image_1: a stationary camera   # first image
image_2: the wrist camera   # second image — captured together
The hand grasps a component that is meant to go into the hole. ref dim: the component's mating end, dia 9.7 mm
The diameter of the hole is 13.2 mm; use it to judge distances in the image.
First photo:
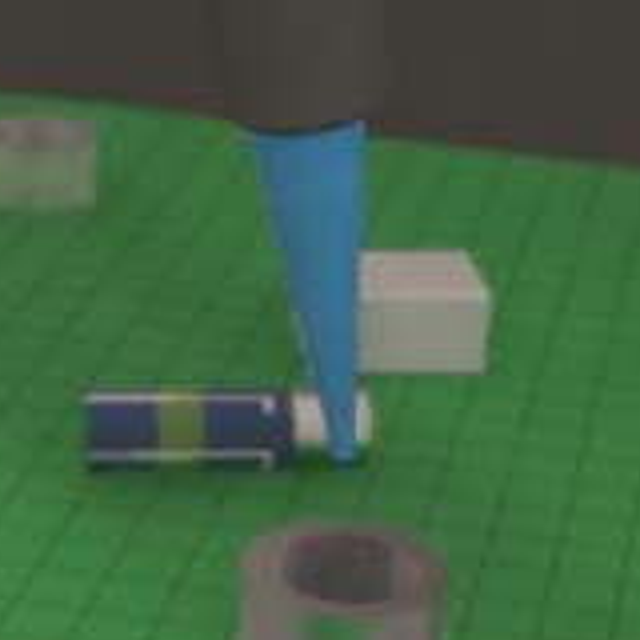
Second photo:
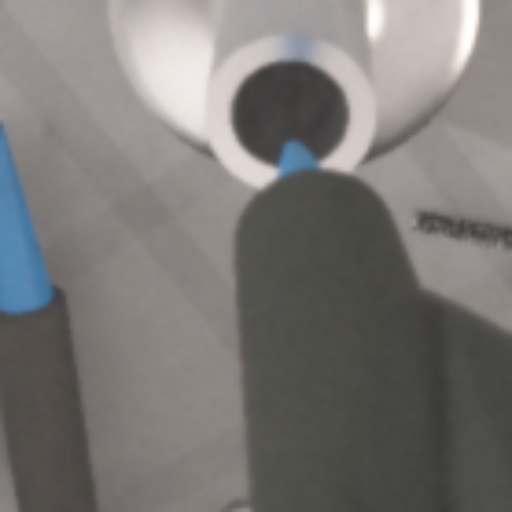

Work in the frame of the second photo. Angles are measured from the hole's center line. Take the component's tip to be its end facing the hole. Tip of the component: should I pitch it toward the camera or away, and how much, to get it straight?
Toward, 9.7°
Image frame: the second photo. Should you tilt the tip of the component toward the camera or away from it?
toward
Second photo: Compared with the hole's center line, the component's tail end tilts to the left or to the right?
Right
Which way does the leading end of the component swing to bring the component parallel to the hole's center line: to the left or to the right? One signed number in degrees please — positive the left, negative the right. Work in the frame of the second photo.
-3.6
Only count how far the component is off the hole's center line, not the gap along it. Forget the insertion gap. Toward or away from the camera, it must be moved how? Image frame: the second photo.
Away from the camera
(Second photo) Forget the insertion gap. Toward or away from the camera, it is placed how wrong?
Too much toward the camera
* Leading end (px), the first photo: (343, 454)
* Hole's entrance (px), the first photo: (346, 567)
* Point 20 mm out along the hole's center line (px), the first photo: (361, 362)
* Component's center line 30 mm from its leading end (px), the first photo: (307, 132)
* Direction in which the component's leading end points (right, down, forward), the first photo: [0.10, 0.82, 0.57]
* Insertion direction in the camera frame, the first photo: [-0.06, 0.86, 0.51]
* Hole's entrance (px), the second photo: (289, 115)
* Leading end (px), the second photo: (293, 150)
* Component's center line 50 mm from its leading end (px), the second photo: (332, 317)
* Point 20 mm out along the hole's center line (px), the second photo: (287, 193)
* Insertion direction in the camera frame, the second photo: [0.03, -0.33, 0.94]
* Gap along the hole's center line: 11.3 mm
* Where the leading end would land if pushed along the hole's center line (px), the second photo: (295, 108)
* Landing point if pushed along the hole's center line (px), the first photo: (335, 568)
